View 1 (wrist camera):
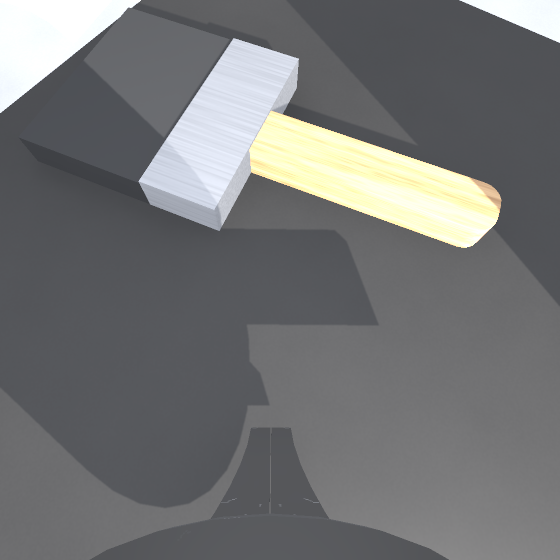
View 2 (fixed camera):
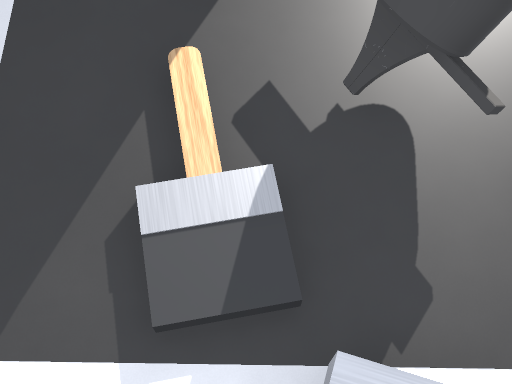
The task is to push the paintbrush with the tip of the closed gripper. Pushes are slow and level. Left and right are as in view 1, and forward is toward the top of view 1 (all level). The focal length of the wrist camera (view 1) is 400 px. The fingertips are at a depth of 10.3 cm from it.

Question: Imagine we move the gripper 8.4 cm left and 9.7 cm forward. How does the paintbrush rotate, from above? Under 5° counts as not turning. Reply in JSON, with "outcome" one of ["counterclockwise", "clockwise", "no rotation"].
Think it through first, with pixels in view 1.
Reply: The push goes from (270, 433) to (28, 131).
In view 1, it goes mostly up.
The center of mass is at (227, 129).
The push's line passes left of the center of mass.
Pushing up, left of the center of mass, turns it clockwise.
Answer: {"outcome": "clockwise"}

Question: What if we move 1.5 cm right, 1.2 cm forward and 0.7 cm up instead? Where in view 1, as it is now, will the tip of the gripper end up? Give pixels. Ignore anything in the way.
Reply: (331, 382)
